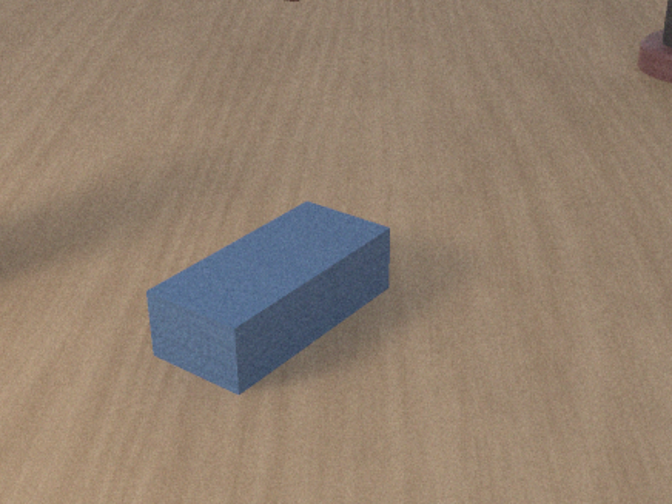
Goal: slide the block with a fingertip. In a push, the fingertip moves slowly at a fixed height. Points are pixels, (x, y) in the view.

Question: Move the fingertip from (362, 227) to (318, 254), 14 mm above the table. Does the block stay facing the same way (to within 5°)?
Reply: Yes
